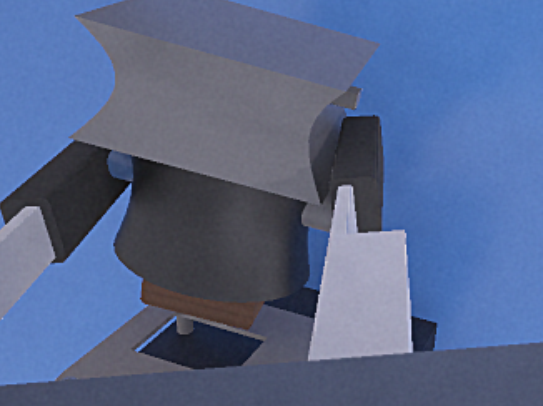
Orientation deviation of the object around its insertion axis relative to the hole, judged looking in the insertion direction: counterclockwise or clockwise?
counterclockwise
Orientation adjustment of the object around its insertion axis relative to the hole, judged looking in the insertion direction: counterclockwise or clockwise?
clockwise
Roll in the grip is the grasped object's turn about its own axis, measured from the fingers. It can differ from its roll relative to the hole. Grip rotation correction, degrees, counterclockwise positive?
+8°
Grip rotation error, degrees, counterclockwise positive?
-8°
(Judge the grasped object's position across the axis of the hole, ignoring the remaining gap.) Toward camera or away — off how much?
3.1 mm away from the camera.
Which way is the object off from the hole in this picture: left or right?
right
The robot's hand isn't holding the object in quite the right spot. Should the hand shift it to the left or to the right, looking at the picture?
It should shift it to the left.
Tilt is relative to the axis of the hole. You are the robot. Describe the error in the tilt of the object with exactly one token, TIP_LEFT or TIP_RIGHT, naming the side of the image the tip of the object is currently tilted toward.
TIP_LEFT
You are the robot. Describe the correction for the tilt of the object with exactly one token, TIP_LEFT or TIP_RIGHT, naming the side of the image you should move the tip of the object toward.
TIP_RIGHT
